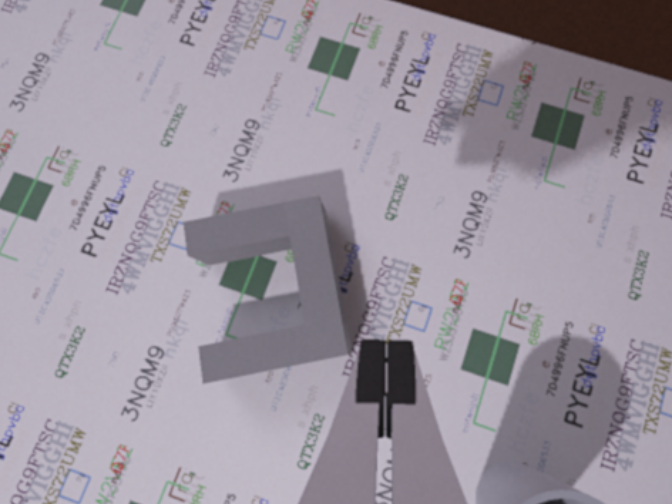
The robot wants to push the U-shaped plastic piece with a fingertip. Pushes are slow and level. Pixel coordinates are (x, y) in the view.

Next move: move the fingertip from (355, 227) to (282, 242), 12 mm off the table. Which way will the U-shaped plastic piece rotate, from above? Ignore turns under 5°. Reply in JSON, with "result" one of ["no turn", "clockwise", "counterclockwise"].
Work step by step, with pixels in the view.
In the view, it goes mostly left.
The center of mass is at (282, 287).
The push's line passes above the center of mass.
Pushing left, above the center of mass, turns it counterclockwise.
Answer: {"result": "counterclockwise"}
